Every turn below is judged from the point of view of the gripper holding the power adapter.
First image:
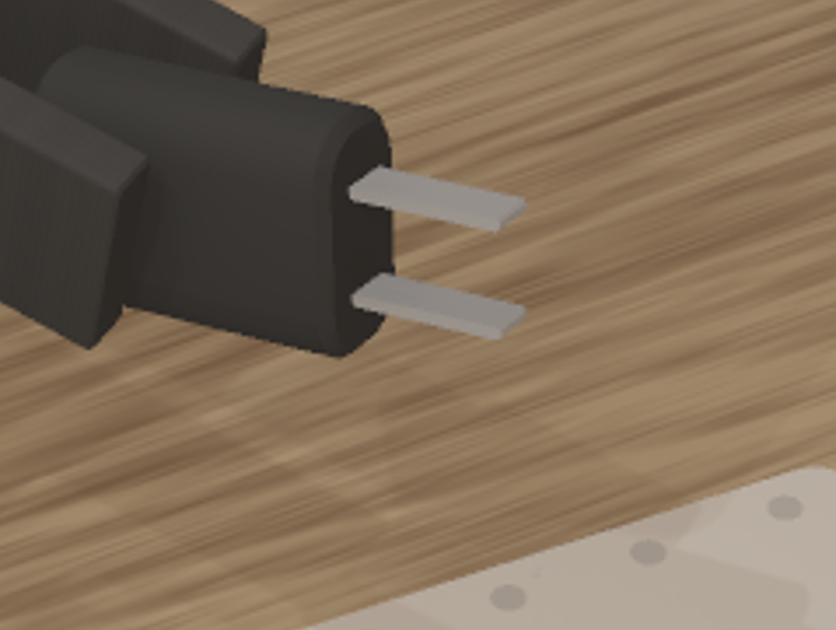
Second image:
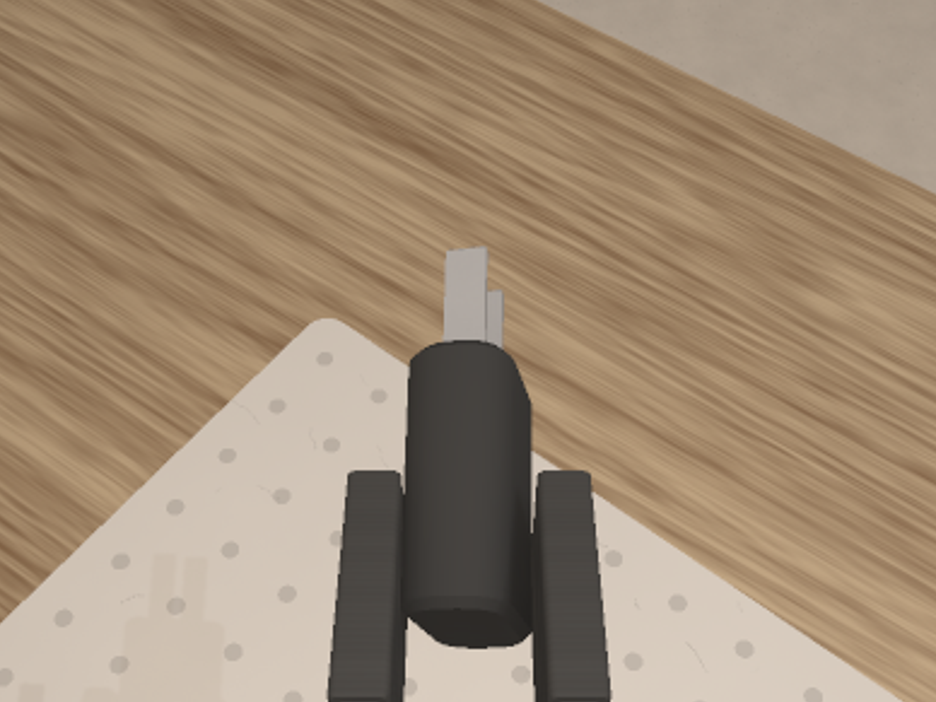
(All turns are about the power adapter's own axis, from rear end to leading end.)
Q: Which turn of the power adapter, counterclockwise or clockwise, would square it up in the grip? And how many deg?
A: Clockwise, 12.8°

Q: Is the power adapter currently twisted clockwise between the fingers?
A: No
